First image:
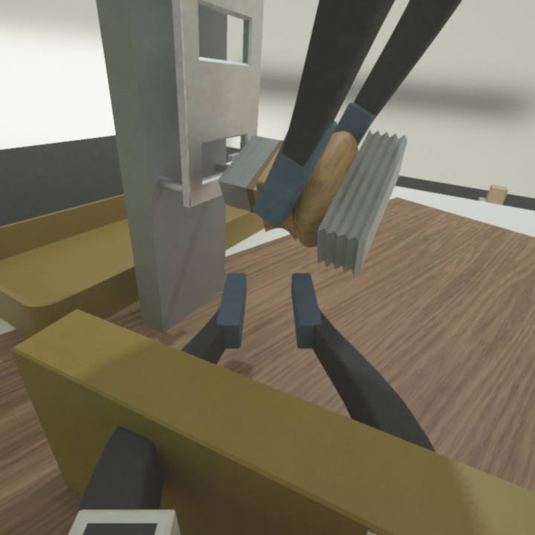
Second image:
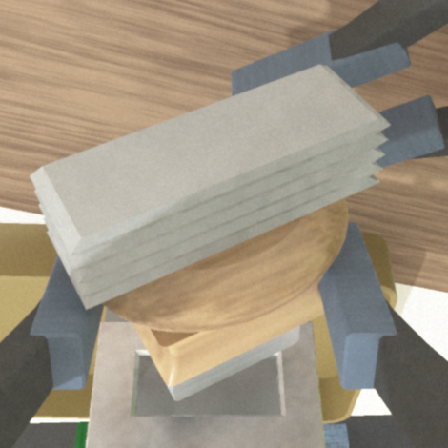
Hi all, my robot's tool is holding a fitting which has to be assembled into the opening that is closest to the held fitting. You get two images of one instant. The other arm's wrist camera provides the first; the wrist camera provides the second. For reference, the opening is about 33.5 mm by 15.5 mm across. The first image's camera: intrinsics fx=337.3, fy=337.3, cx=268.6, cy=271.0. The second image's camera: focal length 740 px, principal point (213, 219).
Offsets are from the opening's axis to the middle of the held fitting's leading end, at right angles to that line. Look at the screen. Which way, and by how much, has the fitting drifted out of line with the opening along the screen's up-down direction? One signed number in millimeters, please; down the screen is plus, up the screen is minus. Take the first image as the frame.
+4.1 mm
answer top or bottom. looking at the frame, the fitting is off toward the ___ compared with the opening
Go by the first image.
bottom
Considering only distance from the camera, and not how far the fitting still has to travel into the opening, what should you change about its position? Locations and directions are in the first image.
Move it farther from the camera
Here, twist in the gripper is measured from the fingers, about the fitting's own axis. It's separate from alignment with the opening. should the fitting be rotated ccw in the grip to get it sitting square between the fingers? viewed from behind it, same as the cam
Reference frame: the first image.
no
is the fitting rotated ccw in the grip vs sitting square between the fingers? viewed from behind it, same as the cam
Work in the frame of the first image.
yes
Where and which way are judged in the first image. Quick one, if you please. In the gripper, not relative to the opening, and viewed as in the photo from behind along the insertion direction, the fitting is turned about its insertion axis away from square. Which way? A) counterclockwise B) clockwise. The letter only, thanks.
A
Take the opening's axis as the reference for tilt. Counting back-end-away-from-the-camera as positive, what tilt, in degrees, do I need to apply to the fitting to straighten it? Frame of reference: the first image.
-2.6 degrees
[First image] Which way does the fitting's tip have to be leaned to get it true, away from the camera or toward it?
Away
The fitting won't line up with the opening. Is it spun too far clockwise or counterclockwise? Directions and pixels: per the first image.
It's spun 27.9° too far counterclockwise.
